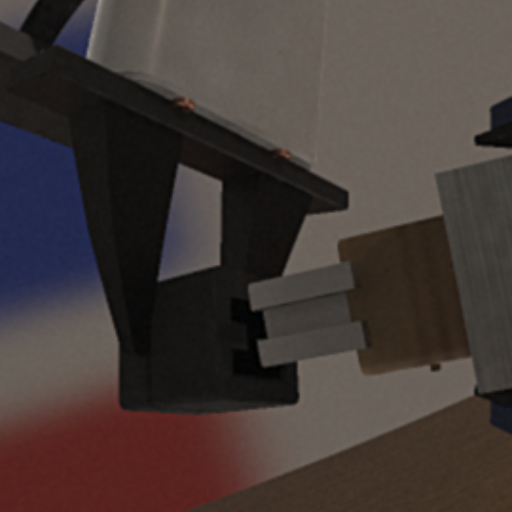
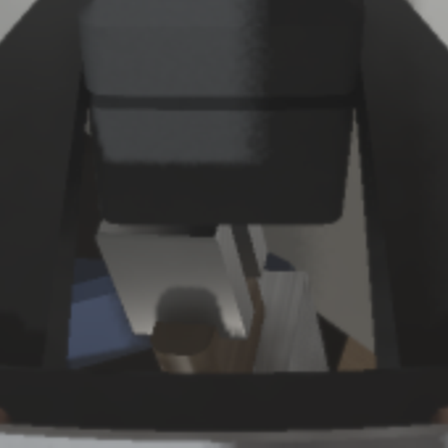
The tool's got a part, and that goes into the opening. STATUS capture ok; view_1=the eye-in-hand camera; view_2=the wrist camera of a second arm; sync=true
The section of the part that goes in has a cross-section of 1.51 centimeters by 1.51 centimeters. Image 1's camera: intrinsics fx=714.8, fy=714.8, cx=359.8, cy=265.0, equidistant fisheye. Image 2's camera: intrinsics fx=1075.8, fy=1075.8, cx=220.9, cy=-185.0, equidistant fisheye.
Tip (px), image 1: (272, 324)
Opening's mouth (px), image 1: (259, 338)
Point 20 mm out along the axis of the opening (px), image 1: (341, 323)
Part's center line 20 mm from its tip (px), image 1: (370, 304)
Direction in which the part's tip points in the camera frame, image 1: [-0.93, 0.21, 0.31]
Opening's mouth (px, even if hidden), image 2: (221, 140)
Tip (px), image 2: (169, 190)
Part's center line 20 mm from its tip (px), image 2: (202, 291)
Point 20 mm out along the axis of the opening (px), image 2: (221, 245)
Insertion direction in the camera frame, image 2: [0.00, -0.87, -0.49]
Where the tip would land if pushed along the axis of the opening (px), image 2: (167, 144)
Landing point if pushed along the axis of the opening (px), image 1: (239, 331)

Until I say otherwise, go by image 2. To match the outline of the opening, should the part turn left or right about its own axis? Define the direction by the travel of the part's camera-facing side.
Right

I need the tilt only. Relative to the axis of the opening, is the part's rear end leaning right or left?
Right

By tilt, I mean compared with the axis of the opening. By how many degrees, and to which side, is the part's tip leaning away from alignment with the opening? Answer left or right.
10 degrees, left

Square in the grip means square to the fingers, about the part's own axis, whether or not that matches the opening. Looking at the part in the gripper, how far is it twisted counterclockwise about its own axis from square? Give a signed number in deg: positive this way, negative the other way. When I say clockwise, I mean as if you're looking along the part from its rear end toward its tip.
-3

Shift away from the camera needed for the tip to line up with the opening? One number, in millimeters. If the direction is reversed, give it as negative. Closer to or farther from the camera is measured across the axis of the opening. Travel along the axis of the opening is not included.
0.5

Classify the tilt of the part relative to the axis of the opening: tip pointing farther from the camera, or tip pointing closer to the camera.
Farther

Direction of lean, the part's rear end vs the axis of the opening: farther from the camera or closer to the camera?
Closer

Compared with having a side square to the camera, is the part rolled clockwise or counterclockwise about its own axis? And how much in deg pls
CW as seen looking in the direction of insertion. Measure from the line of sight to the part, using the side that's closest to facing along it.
26 degrees counterclockwise
